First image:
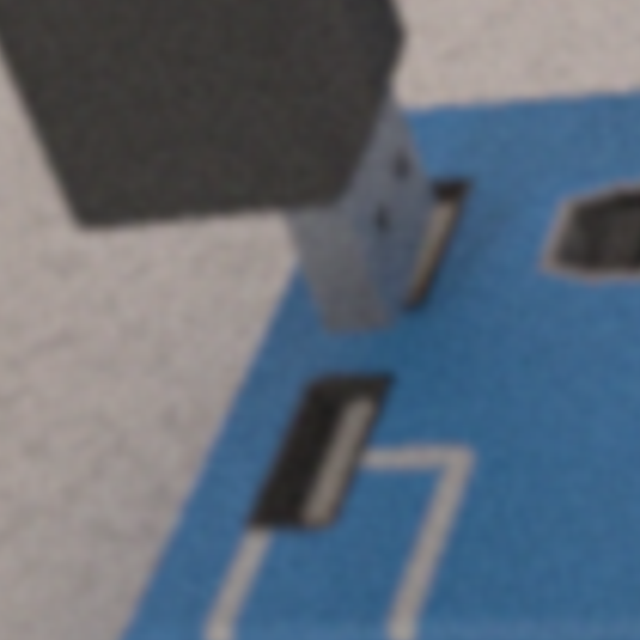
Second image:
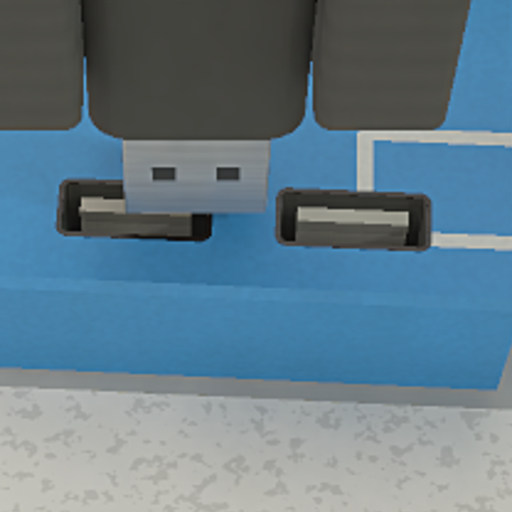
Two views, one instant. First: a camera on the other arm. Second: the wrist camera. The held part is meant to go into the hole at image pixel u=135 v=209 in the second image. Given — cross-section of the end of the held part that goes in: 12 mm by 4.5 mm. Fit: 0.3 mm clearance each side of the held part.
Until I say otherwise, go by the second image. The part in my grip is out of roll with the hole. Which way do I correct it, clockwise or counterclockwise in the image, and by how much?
Clockwise, by 3°.
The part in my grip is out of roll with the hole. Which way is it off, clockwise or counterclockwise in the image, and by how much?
Counterclockwise, by 3°.
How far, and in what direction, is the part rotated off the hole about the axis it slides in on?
3 degrees counterclockwise
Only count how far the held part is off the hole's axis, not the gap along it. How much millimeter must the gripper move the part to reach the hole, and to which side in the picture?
5 mm to the left
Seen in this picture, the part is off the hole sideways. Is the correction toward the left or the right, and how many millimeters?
Toward the left, 5 mm
